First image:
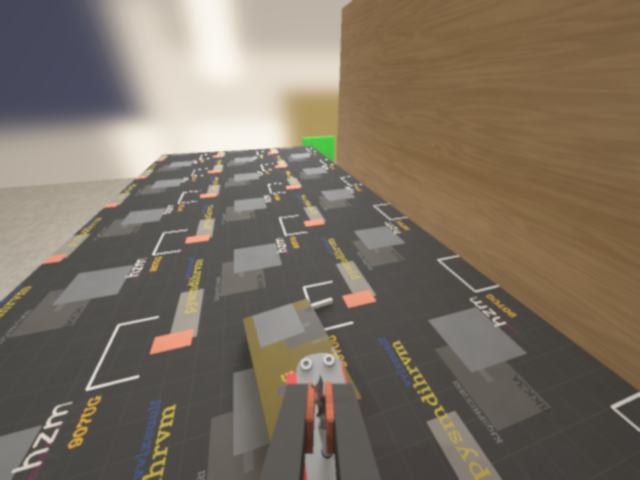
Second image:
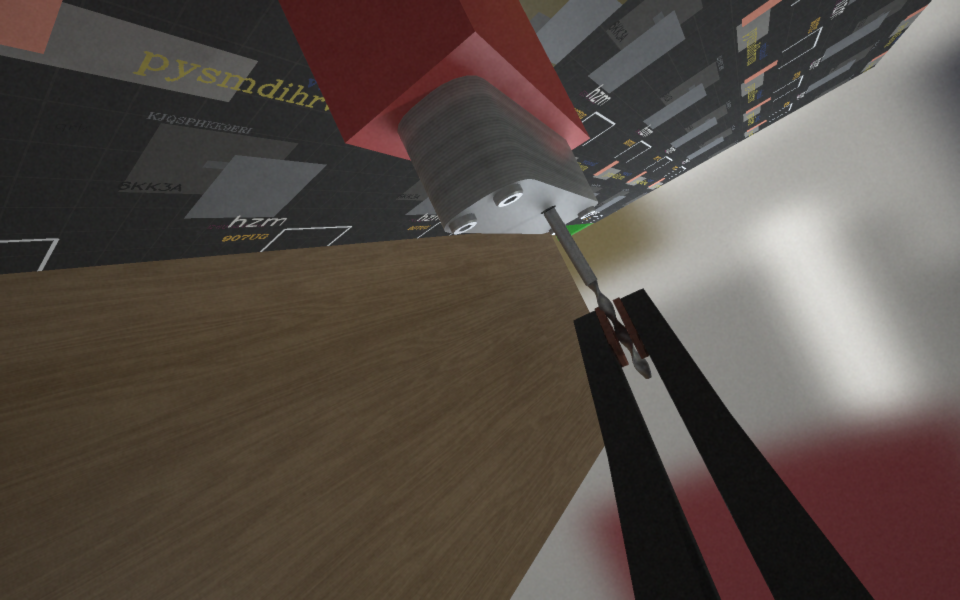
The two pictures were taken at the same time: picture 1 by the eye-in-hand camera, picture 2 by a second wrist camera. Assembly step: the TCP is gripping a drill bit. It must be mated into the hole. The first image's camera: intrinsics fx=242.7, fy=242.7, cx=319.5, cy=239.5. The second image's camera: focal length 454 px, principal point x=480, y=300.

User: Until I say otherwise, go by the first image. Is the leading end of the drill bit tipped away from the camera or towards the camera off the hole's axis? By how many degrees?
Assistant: 1° away
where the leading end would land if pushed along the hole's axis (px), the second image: x=548, y=209
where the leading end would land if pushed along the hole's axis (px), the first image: x=327, y=451
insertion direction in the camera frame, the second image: [-0.43, -0.90, 0.08]
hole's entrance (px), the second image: x=548, y=209
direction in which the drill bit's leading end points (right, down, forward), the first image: [0.07, 0.84, 0.54]
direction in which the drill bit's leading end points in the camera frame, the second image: [-0.49, -0.87, 0.11]
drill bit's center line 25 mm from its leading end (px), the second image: x=593, y=285
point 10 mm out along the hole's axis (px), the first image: x=327, y=440
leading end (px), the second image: x=548, y=210
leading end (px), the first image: x=327, y=451
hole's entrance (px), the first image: x=327, y=451

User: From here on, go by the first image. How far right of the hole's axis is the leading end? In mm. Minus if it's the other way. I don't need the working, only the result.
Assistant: 0
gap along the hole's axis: 0 mm

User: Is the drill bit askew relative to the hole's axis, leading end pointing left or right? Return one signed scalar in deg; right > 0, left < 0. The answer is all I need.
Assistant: 4

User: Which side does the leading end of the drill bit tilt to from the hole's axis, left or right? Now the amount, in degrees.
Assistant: 4° right

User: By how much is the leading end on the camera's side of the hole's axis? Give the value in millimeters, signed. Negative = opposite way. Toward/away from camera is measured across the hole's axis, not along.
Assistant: 0

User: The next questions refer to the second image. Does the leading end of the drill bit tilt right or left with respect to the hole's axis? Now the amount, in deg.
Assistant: 4° left
